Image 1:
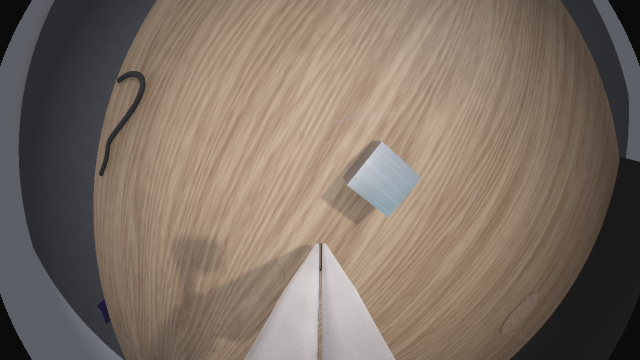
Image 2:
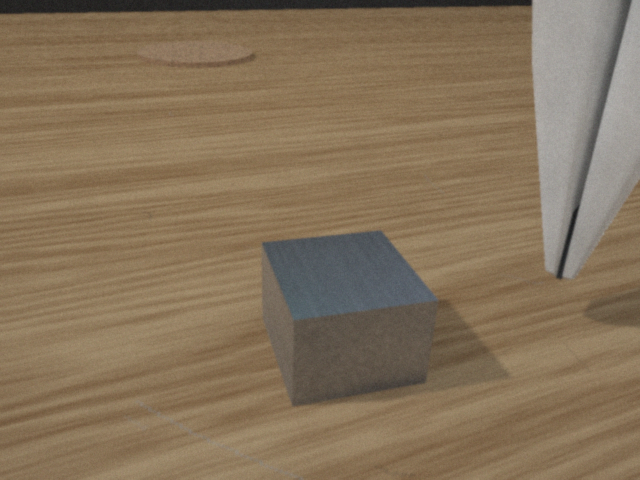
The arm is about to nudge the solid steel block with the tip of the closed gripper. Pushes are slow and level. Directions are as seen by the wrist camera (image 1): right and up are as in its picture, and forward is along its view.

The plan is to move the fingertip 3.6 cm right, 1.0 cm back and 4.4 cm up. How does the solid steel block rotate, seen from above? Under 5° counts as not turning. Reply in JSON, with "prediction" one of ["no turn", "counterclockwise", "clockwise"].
{"prediction": "no turn"}

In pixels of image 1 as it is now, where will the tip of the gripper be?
(375, 186)

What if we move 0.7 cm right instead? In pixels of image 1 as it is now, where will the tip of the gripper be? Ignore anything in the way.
(330, 248)

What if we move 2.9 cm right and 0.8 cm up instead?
(361, 237)
